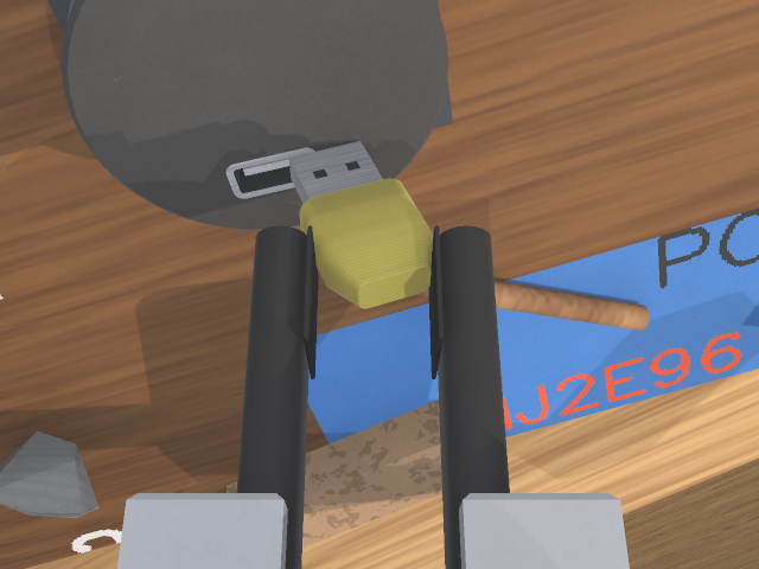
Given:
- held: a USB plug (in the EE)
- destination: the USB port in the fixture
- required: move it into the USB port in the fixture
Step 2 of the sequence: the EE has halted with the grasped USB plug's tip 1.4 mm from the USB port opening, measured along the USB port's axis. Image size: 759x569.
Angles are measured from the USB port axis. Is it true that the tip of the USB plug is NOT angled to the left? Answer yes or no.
no
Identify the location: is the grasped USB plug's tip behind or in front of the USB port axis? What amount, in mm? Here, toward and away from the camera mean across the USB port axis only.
2.7 mm in front
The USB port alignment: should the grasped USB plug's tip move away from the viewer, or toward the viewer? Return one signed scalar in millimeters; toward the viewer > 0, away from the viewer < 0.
-2.7
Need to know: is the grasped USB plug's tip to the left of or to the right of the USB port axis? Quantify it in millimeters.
8.4 mm right
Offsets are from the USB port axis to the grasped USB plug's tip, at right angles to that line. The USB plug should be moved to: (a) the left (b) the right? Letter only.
a
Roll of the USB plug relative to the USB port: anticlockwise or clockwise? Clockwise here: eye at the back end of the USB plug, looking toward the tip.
clockwise
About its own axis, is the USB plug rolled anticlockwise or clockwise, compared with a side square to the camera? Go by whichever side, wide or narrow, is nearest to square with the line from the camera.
clockwise
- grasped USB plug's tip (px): x=325, y=159
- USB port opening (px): x=274, y=173
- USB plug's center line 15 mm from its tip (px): x=357, y=219
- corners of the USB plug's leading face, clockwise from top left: x=288, y=157, x=360, y=139, x=360, y=161, x=290, y=179
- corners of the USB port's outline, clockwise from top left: x=232, y=170, x=309, y=152, x=316, y=176, x=241, y=193
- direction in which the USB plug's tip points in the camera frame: [-0.35, -0.68, 0.64]
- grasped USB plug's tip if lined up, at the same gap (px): x=275, y=179
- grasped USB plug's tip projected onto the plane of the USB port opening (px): x=324, y=154
